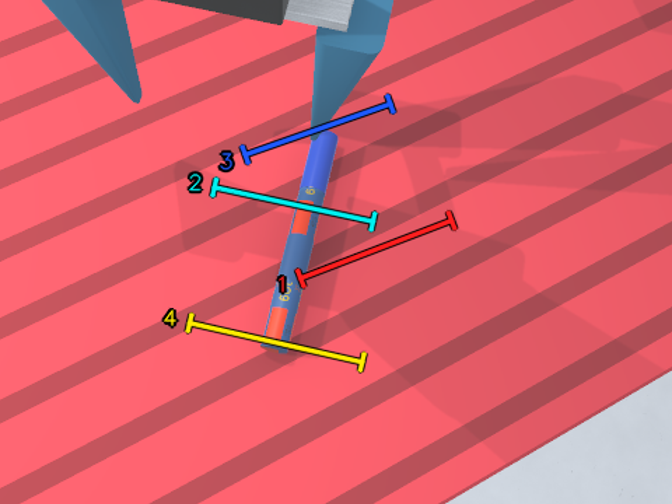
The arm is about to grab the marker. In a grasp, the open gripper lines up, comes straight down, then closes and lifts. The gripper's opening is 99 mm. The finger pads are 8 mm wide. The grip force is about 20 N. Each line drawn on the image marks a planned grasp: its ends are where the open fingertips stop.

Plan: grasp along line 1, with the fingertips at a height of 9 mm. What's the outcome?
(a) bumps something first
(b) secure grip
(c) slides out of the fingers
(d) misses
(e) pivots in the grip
a
